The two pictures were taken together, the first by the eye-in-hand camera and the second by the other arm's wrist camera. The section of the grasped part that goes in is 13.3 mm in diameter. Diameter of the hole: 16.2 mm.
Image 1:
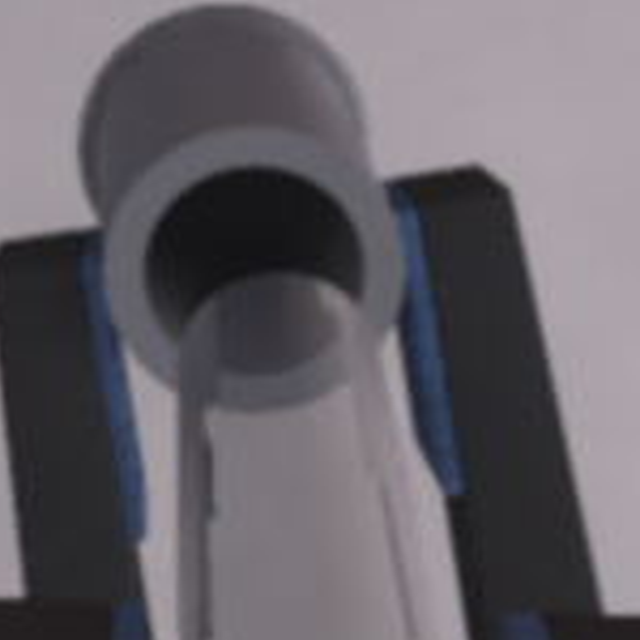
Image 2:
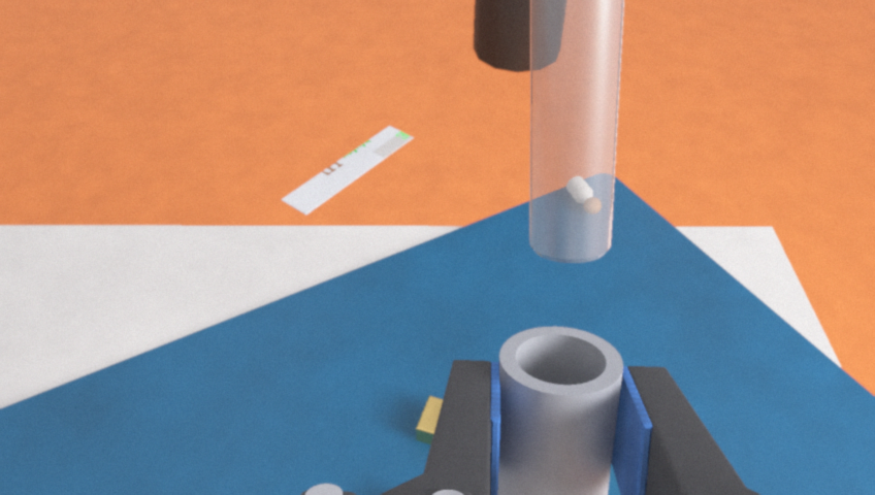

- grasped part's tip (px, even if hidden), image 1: [278, 364]
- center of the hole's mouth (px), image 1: [253, 271]
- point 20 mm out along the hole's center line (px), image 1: [275, 360]
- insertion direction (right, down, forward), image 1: [0.07, -0.23, 0.97]
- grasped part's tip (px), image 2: [569, 247]
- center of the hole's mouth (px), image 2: [560, 358]
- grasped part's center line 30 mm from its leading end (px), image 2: [575, 65]
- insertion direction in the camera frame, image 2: [0.01, 0.91, 0.42]
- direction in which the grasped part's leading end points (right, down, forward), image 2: [0.05, 0.91, 0.41]
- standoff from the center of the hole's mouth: 21.8 mm
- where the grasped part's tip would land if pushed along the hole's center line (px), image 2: [561, 357]
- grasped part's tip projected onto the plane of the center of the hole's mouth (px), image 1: [254, 267]
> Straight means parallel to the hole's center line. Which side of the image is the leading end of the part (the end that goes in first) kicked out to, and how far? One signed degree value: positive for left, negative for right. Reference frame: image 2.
-3°
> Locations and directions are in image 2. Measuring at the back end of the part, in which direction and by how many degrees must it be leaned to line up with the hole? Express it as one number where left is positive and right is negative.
-3°
